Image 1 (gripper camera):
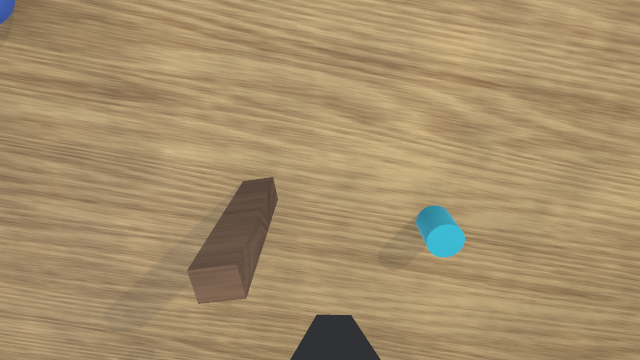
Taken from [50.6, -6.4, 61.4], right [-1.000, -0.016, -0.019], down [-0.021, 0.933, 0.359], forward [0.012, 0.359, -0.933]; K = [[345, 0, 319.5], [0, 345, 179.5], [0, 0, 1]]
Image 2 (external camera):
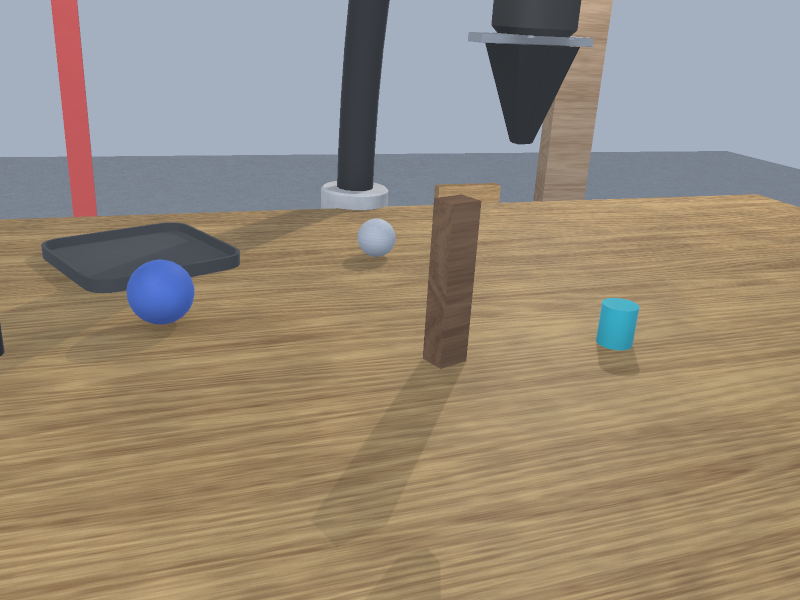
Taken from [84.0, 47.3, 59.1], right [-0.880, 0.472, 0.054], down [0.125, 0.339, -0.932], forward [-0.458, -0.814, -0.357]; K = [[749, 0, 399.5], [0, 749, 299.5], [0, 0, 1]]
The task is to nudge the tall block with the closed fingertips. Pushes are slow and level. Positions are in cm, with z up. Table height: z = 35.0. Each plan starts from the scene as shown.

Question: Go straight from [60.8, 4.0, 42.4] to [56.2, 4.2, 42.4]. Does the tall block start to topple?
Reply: Yes.

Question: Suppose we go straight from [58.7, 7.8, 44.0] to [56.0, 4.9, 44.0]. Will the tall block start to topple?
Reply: Yes.
